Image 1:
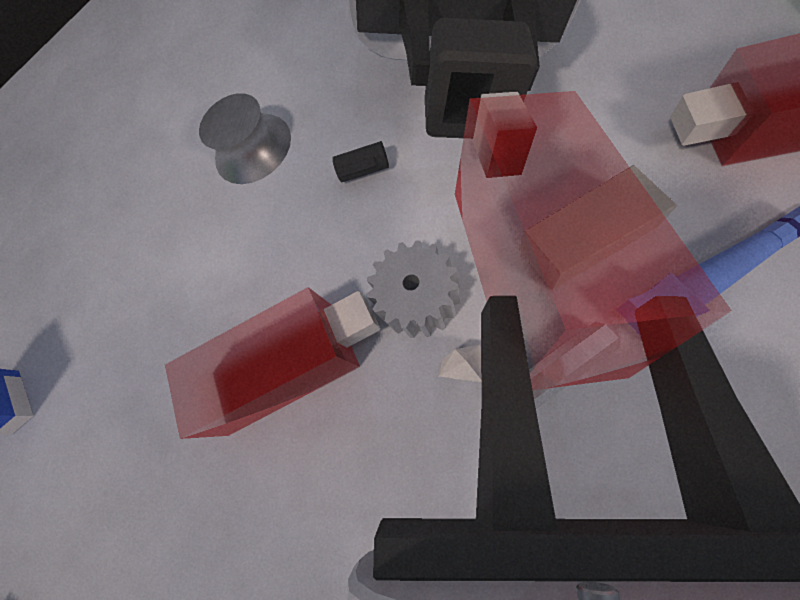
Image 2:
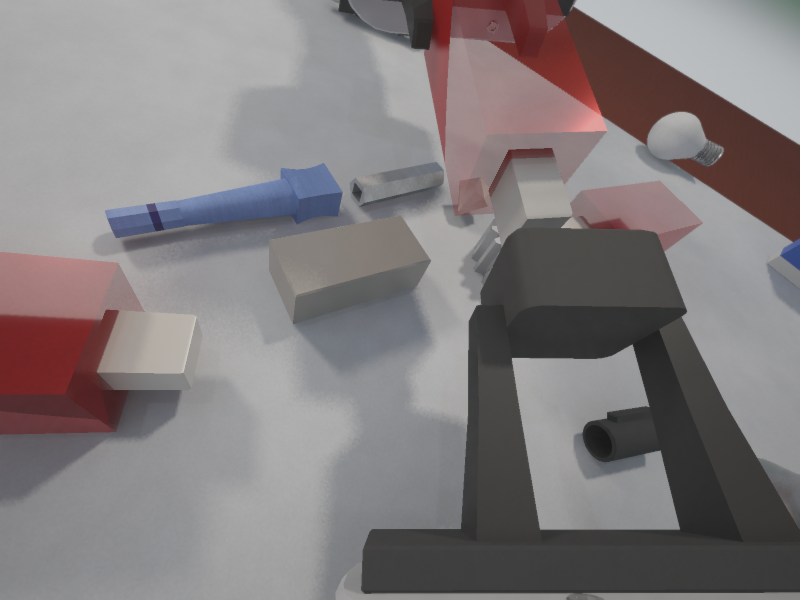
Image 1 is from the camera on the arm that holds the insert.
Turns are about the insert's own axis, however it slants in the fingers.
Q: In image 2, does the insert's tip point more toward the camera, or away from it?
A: toward
